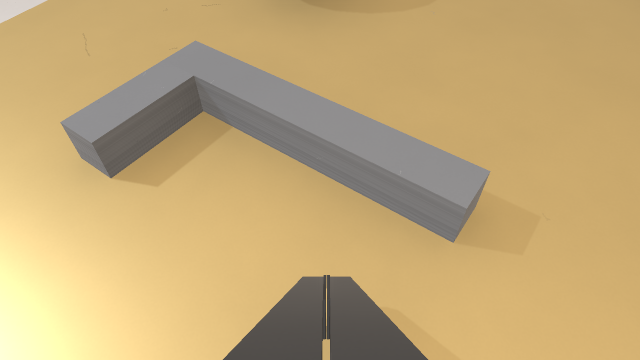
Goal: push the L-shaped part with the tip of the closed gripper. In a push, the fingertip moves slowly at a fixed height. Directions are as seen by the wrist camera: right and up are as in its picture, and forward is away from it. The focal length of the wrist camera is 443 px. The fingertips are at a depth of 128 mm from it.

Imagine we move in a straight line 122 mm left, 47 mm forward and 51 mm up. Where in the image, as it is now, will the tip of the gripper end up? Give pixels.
(15, 131)

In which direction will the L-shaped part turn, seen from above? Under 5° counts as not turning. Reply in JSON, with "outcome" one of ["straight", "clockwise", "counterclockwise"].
{"outcome": "straight"}

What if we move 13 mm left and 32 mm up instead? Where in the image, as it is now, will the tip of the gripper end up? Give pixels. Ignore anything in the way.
(280, 179)
